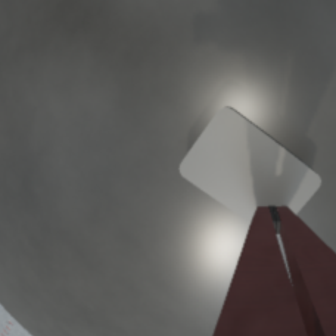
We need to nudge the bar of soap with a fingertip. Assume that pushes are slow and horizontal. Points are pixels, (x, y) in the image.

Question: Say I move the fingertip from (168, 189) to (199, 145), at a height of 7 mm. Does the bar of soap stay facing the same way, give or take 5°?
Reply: No.
